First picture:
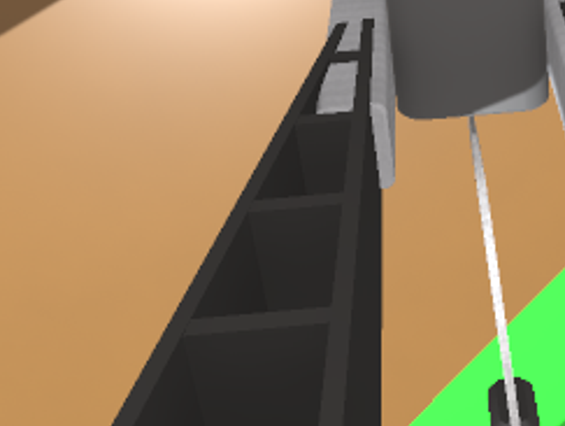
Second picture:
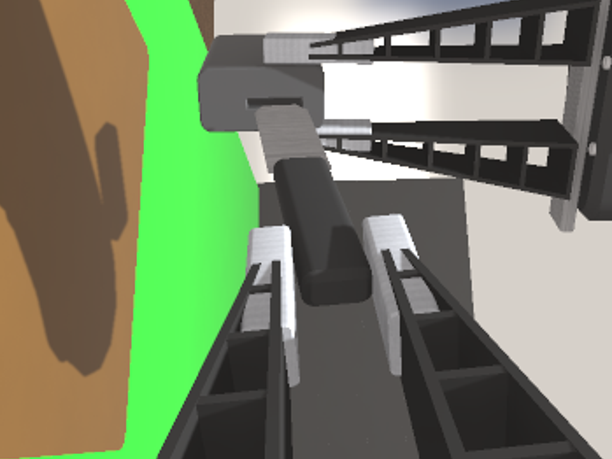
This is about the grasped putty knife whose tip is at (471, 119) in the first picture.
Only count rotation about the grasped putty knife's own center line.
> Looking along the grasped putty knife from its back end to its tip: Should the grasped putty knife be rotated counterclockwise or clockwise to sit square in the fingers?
Counterclockwise
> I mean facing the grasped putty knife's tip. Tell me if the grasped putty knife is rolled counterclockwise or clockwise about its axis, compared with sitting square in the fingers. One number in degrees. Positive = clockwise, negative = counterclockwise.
-5
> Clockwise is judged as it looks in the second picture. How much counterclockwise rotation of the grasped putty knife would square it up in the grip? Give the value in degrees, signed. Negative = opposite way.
+5
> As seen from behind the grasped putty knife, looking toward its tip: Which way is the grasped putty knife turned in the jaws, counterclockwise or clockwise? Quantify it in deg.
Clockwise, 5 deg
